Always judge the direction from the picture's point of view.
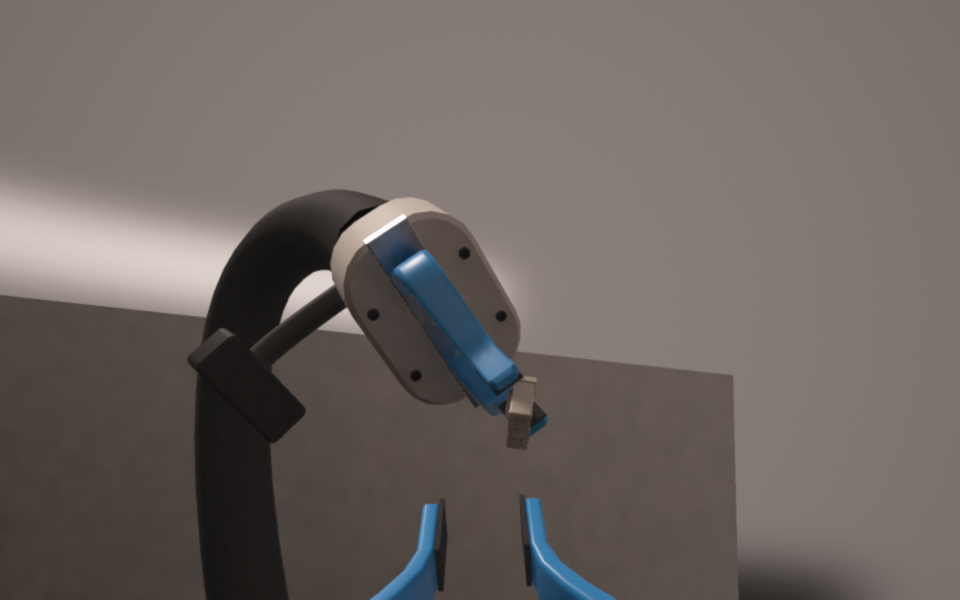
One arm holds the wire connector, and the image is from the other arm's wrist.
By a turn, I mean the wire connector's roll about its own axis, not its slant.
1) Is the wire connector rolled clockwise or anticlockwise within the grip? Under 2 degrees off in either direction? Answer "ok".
clockwise
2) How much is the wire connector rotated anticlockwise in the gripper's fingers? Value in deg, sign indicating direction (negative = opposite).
-30.4
